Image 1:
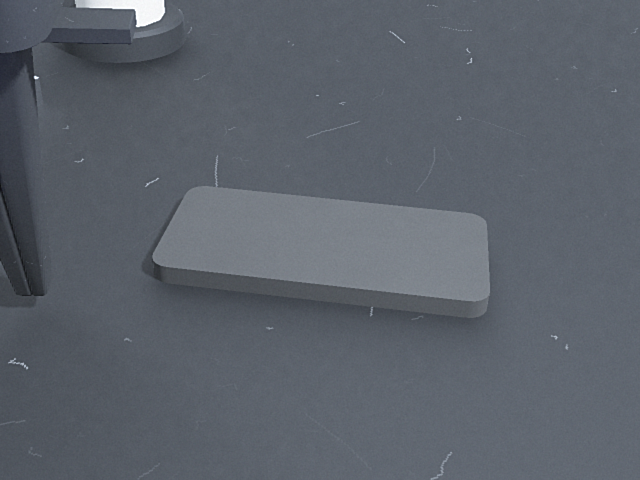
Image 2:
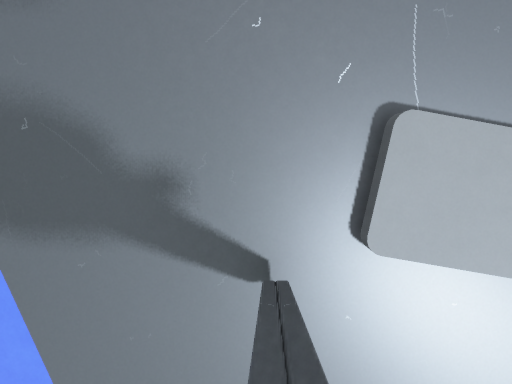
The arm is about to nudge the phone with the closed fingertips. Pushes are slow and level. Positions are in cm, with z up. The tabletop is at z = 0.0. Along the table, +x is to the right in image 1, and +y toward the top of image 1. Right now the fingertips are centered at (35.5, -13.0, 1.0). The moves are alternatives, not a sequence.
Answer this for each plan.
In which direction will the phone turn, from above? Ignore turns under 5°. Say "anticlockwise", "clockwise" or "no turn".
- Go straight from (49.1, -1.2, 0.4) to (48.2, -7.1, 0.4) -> no turn
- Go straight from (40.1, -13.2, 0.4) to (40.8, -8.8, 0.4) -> clockwise
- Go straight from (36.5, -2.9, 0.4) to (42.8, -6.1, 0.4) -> no turn
